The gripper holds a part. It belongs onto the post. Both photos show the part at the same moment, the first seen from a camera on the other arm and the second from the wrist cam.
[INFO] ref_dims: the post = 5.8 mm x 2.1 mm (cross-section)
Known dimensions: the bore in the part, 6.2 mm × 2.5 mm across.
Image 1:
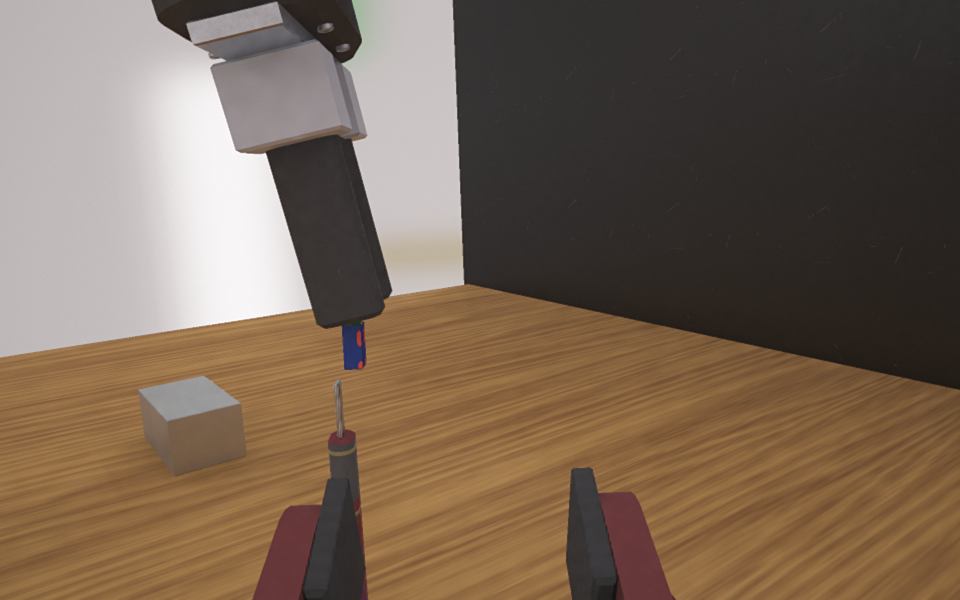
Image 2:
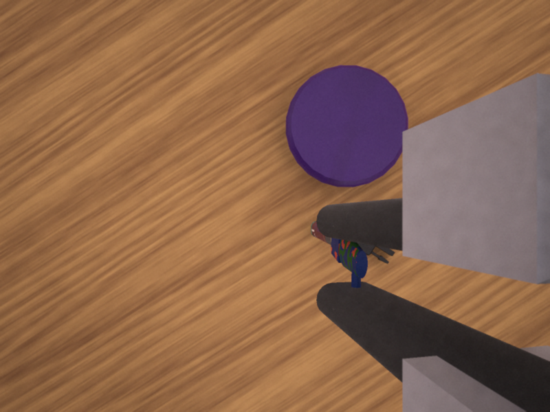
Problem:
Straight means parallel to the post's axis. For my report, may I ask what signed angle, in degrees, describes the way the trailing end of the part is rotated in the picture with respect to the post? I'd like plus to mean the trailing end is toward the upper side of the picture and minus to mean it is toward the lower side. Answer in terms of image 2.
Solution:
-6°

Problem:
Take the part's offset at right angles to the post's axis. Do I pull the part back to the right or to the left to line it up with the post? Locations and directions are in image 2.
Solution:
right

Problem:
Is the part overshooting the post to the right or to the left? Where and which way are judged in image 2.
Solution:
left
